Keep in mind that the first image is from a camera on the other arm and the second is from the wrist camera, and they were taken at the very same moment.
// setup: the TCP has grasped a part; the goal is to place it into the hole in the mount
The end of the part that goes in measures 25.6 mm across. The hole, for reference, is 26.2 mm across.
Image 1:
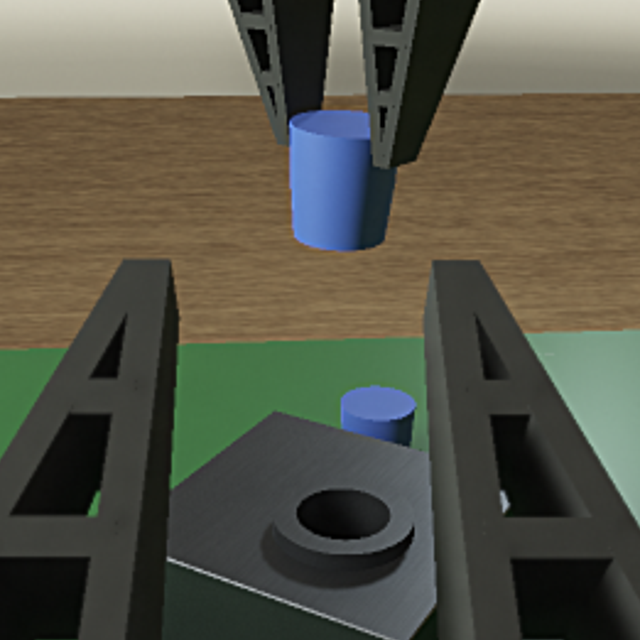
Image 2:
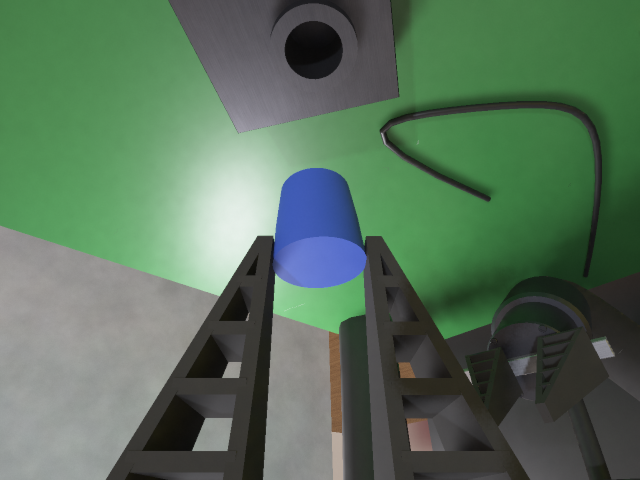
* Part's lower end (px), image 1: (339, 235)
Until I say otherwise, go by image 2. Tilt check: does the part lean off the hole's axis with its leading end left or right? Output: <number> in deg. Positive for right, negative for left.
-2
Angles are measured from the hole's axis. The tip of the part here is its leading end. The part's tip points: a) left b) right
a
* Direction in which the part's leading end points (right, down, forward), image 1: [-0.05, 0.93, 0.37]
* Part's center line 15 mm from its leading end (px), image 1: (343, 177)
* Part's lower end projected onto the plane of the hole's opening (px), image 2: (314, 62)
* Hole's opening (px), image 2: (313, 51)
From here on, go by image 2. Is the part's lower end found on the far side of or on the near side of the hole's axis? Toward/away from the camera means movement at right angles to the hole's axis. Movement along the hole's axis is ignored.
Far side
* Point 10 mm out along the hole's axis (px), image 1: (344, 481)
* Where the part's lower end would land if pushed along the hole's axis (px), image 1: (332, 520)
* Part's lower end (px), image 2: (315, 193)
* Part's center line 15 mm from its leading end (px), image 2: (317, 228)
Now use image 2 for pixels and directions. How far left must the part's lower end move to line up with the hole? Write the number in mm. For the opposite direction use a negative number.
0.1
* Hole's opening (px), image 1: (343, 513)
